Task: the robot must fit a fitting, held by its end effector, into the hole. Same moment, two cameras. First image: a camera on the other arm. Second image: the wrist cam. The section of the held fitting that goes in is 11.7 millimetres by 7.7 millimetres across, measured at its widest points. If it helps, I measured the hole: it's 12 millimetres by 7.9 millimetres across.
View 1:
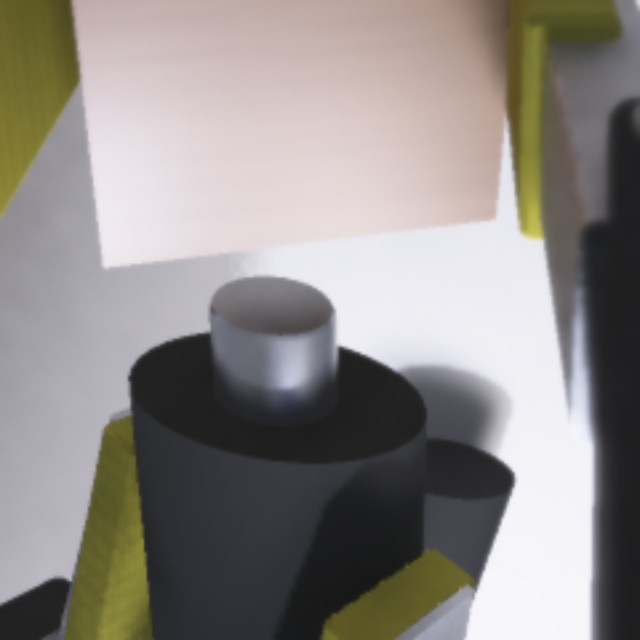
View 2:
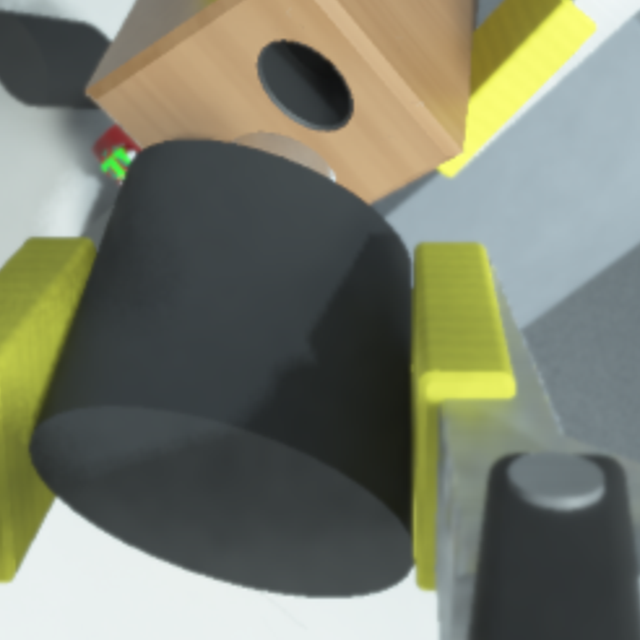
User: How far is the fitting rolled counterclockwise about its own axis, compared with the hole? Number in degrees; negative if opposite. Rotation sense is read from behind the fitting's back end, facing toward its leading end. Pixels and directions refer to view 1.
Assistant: 24
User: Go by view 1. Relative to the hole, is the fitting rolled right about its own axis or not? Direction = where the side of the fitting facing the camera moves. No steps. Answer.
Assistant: no
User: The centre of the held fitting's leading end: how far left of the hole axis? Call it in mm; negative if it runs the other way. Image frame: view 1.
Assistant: 0.0
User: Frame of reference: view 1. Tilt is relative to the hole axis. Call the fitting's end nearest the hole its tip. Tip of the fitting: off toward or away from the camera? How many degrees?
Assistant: Away, 7°
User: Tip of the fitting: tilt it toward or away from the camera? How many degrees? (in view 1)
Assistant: Toward, 7°
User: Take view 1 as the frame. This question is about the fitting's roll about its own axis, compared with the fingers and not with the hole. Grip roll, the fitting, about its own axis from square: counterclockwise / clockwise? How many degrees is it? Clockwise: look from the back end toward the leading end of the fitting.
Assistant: clockwise, 28 deg
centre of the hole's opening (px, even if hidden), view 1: x=268, y=178
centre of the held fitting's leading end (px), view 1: x=272, y=304
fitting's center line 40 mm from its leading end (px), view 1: x=283, y=616
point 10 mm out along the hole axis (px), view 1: x=270, y=264
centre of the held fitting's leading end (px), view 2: x=281, y=168
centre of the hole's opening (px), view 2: x=305, y=86
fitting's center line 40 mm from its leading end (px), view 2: x=235, y=462
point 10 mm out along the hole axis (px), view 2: x=289, y=139
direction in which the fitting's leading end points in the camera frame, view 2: [0.03, -0.56, 0.83]
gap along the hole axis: 15.0 mm
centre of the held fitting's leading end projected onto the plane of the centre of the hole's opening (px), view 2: x=305, y=87
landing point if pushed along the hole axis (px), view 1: x=269, y=178
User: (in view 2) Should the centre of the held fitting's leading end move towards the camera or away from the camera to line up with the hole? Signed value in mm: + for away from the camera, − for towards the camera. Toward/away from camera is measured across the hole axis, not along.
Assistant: 0.0
